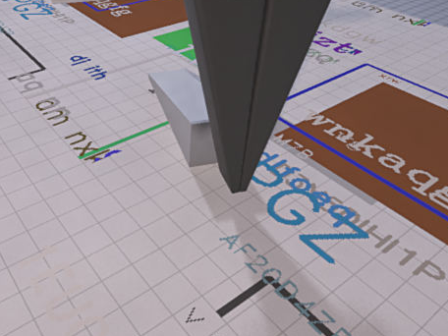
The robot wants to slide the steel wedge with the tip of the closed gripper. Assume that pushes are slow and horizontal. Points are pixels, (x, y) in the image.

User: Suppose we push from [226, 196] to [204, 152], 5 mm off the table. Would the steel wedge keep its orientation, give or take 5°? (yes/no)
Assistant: yes
